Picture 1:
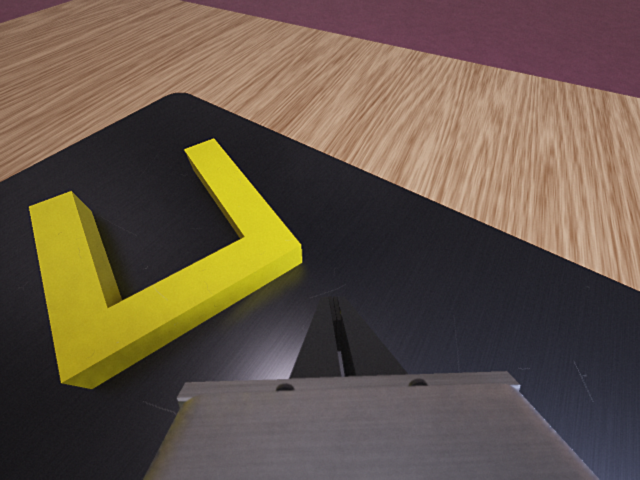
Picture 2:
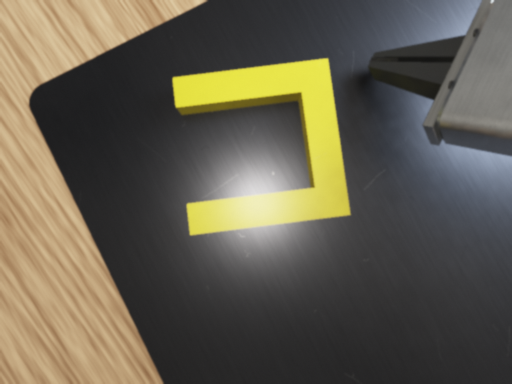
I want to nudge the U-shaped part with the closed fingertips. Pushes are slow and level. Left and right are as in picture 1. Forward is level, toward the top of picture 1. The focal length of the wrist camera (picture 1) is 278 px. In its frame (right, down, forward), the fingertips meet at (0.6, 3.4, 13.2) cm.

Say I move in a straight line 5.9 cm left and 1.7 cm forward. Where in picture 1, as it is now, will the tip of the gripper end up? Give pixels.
(215, 277)

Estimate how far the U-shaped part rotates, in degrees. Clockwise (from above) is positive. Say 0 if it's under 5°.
0

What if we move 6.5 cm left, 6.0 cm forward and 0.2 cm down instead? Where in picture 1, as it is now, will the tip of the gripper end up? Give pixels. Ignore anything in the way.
(221, 215)
